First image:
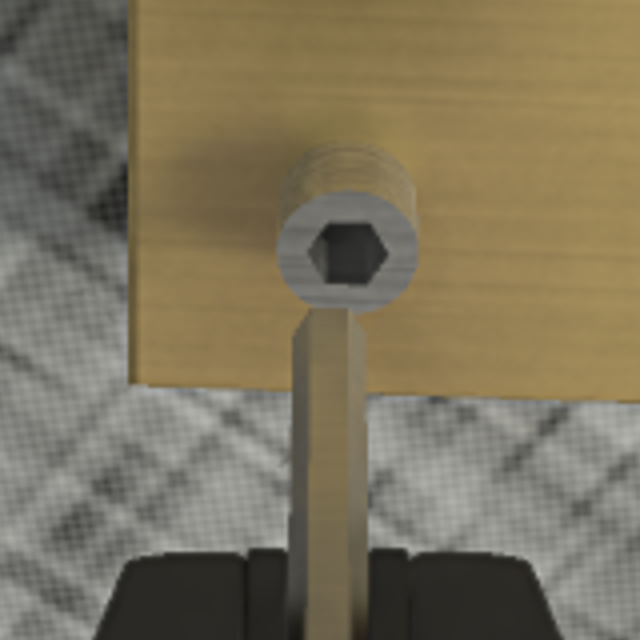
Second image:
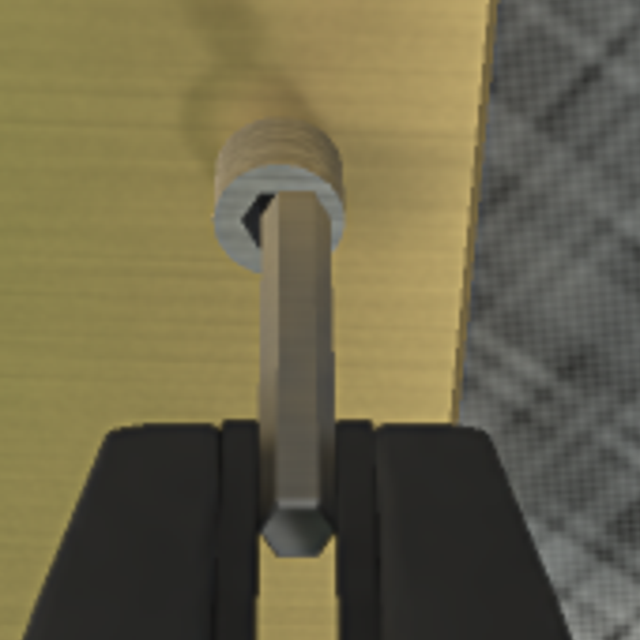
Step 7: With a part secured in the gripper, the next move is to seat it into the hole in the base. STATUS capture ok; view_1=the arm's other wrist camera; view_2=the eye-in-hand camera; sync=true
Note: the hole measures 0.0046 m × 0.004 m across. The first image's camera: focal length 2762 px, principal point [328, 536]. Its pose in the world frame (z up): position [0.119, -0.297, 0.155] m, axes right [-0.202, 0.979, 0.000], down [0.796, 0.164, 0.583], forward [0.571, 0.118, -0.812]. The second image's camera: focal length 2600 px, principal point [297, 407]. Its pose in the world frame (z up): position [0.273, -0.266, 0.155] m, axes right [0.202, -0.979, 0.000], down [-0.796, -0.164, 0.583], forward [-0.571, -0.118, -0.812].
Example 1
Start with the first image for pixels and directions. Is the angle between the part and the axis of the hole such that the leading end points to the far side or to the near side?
Near side
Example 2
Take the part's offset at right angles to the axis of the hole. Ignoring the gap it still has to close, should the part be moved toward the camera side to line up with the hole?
Yes
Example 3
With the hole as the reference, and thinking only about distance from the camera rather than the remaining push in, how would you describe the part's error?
Further from the camera than the target
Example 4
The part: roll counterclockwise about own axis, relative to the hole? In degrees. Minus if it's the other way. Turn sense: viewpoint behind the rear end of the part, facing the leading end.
+2
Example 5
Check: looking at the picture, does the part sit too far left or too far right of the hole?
Too far left
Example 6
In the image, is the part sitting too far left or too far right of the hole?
Left
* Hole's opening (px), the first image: [347, 253]
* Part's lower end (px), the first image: [329, 331]
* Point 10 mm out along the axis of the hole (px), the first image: [349, 349]
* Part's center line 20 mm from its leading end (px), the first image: [328, 561]
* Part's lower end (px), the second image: [296, 214]
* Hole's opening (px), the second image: [279, 221]
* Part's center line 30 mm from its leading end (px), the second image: [297, 512]
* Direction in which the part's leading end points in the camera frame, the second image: [0.00, -0.54, 0.84]
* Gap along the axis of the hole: 4 mm
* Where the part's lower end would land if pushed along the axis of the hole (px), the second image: [296, 181]
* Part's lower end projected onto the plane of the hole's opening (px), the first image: [329, 296]
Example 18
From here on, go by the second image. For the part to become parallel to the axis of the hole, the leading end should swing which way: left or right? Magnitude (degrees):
0 degrees
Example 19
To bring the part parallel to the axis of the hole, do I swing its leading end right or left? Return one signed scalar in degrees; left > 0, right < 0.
0
